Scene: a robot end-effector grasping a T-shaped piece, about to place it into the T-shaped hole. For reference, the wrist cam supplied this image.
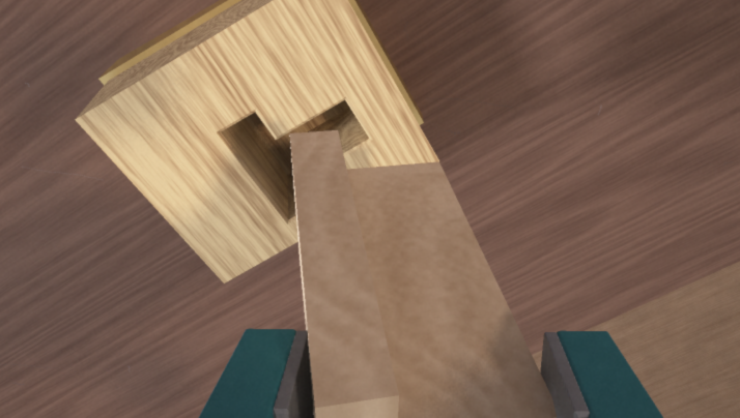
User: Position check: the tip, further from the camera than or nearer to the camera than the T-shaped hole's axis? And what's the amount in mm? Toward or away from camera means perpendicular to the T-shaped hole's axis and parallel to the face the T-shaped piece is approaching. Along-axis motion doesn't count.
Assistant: 4.7 mm nearer
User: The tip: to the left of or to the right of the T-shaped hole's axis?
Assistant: right
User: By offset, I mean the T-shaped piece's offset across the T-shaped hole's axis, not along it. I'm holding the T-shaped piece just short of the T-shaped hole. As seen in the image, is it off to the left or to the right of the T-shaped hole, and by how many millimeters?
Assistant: To the right, 15.0 mm
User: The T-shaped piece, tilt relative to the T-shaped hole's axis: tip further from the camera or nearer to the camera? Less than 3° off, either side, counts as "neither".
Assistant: nearer
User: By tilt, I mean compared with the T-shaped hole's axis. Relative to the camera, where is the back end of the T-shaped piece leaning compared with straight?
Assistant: Away from the camera
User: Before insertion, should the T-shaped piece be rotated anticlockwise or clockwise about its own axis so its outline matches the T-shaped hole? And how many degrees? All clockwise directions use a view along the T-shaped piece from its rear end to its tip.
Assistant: 29° anticlockwise
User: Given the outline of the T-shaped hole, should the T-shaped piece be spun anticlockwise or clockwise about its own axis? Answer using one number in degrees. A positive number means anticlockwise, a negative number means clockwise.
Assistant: 29
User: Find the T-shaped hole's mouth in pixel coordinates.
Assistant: (306, 150)
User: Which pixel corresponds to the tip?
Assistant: (367, 191)
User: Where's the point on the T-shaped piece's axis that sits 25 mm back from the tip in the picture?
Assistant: (384, 254)
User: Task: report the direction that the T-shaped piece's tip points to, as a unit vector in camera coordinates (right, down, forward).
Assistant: [-0.19, -0.54, 0.82]
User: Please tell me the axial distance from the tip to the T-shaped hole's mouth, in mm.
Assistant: 43.3
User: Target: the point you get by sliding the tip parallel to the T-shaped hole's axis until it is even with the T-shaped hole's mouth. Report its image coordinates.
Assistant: (349, 128)
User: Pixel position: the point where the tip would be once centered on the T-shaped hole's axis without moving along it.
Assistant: (313, 217)
